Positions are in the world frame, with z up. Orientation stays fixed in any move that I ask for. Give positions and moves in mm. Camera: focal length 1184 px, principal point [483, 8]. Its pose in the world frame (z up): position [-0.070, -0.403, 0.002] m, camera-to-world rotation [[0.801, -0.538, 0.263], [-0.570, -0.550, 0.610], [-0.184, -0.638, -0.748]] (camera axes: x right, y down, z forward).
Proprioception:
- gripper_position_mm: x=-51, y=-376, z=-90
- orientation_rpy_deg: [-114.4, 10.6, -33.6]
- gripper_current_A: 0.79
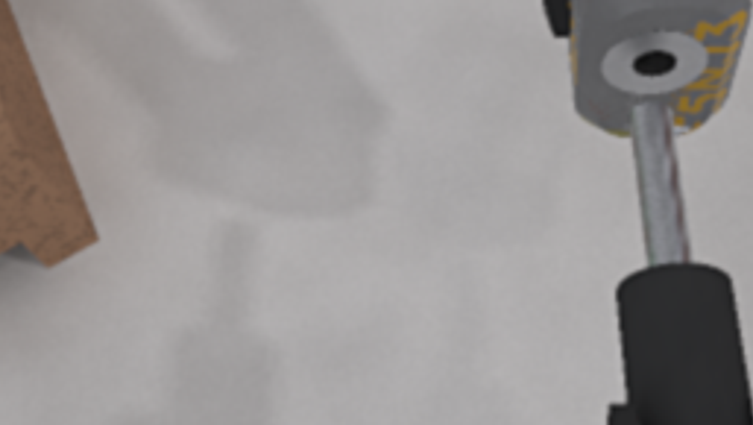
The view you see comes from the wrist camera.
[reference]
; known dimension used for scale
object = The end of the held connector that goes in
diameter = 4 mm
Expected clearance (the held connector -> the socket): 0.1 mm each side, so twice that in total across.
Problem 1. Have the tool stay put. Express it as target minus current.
x=0, y=0, z=0
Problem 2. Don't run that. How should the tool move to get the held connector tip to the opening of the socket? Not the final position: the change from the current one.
x=3, y=3, z=2
